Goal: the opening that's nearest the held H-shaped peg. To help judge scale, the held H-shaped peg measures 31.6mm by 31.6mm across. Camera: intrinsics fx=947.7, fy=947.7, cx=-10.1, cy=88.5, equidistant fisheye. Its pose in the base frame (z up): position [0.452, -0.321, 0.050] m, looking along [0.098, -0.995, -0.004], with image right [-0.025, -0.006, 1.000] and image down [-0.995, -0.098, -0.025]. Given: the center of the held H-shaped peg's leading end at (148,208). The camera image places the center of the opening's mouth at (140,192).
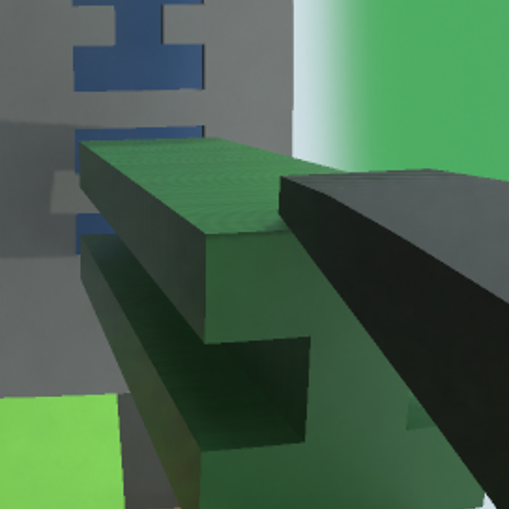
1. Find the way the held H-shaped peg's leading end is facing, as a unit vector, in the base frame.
[0.11, -0.99, 0.00]
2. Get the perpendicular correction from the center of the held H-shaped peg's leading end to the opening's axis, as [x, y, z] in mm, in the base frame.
[-0.9, -0.2, 1.4]
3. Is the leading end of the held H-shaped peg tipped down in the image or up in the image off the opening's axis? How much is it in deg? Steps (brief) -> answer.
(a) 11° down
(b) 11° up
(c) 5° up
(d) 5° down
Leading end at (148,208)
50 mm back along its center line: (195,247)
If it were straight, that would be at (194,271)
The difference has a component of 24.6 px up in the image
At about 5.45 px/mm, that's 24.6 / 5.45 = 4.5 mm
Its tail end leans asin(4.5 / 50) = 5° that way, so its leading end points down in the image
So: d
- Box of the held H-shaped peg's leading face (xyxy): [79, 137, 216, 278]
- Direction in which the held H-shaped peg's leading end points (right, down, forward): [0.00, -0.01, 1.00]
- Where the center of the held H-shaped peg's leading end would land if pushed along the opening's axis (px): (135,189)
